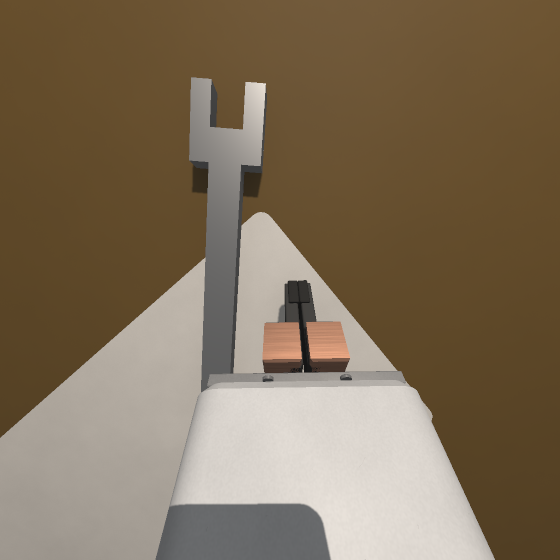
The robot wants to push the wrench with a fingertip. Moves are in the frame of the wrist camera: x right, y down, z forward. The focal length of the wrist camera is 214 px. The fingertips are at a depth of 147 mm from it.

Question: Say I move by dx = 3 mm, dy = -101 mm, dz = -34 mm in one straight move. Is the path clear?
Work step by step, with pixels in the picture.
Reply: Path of the gripper's tip: (296, 293) to (307, 105)
Height above the table: 7 mm to 29 mm
Nothing is in the way.
Answer: Yes.

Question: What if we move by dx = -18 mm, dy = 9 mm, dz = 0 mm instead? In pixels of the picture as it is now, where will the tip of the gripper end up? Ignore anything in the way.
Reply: (270, 307)

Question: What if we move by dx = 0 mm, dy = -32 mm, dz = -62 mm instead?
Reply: (309, 222)
